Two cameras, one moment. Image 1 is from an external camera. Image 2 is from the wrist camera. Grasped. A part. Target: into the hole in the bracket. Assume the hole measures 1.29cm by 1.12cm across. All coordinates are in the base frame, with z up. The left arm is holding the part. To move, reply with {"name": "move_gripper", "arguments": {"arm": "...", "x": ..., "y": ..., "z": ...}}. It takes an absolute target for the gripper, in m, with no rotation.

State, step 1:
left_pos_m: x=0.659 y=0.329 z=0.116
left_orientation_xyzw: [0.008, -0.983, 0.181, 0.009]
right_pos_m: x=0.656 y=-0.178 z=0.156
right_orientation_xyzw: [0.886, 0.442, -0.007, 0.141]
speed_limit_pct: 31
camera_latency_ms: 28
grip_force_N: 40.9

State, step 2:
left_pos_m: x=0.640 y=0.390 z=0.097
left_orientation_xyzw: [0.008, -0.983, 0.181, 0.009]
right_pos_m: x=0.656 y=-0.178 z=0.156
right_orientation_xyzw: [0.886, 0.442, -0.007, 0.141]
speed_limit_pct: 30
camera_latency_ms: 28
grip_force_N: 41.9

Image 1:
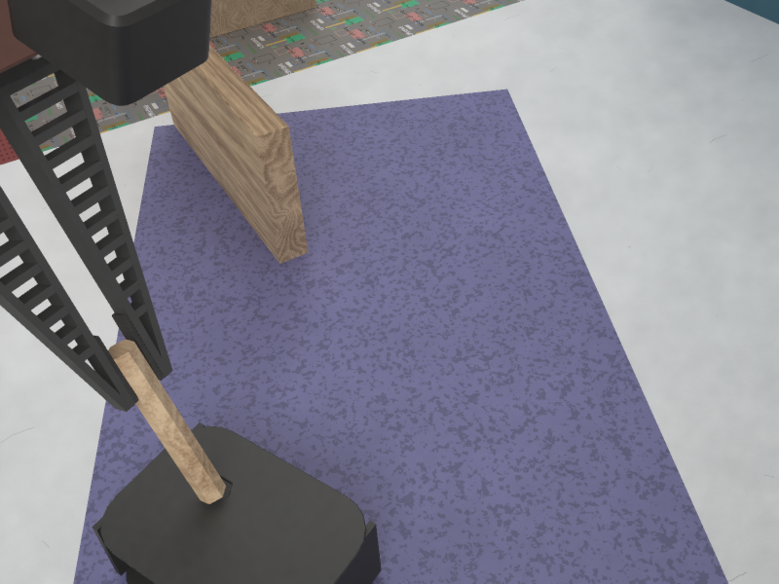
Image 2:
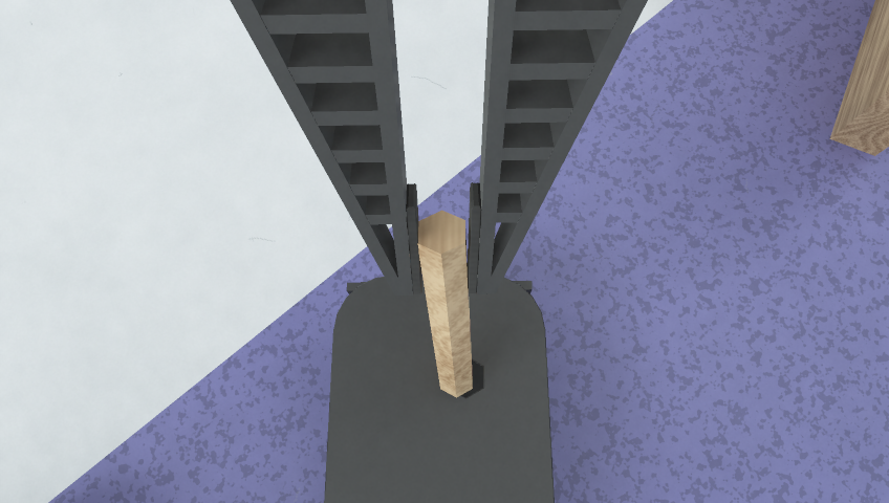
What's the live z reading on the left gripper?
0.097 m

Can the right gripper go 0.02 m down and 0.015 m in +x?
{"name": "move_gripper", "arguments": {"arm": "right", "x": 0.671, "y": -0.178, "z": 0.136}}

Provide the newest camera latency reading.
28 ms
